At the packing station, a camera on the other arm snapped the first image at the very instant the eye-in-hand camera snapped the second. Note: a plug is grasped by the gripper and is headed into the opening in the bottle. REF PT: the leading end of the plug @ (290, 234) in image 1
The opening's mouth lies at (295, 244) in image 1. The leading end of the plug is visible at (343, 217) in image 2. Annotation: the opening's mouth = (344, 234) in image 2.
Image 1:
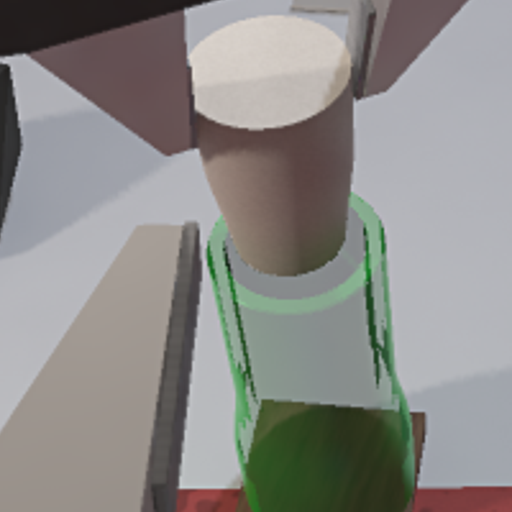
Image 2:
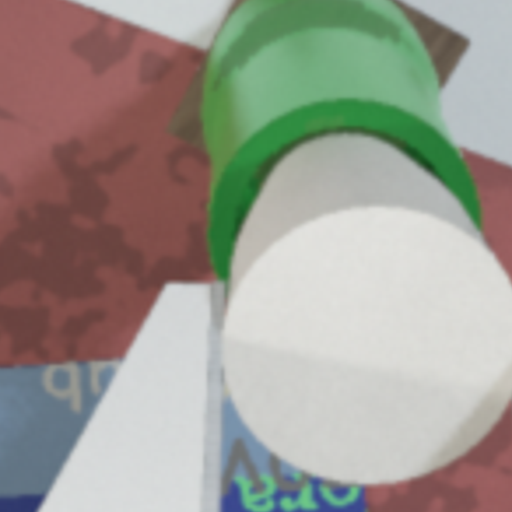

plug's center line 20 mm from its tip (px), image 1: (279, 160)
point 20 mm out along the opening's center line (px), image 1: (284, 170)
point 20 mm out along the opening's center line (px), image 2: (355, 291)
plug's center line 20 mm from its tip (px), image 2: (355, 273)
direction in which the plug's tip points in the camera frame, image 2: [0.02, -0.37, 0.93]
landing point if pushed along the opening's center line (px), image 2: (343, 216)
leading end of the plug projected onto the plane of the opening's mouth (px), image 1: (290, 236)

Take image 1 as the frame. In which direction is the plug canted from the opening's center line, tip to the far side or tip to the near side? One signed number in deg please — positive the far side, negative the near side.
0

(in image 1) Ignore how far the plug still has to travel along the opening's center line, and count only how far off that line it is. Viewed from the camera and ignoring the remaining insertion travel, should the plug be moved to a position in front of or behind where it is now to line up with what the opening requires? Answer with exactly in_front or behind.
in_front

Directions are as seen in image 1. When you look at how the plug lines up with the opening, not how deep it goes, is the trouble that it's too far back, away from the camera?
Yes
